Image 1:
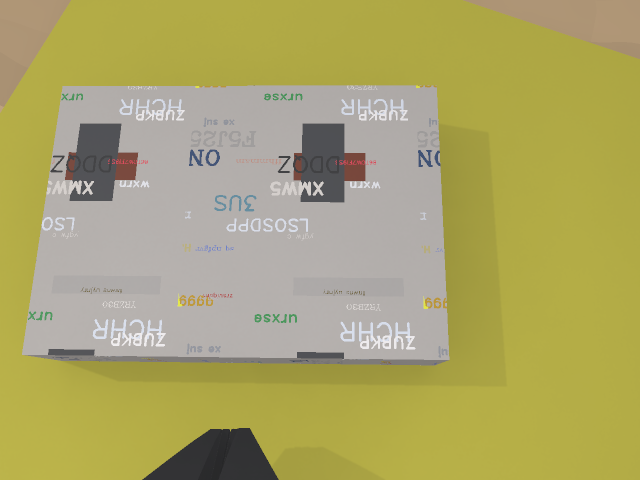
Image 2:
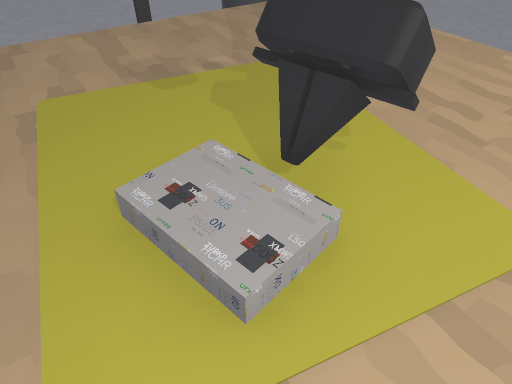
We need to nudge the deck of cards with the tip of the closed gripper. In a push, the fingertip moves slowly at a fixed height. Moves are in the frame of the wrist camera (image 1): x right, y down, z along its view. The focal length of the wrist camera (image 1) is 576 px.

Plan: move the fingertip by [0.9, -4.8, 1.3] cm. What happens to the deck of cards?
It slides, and turns counterclockwise by about 10° (seen from above).
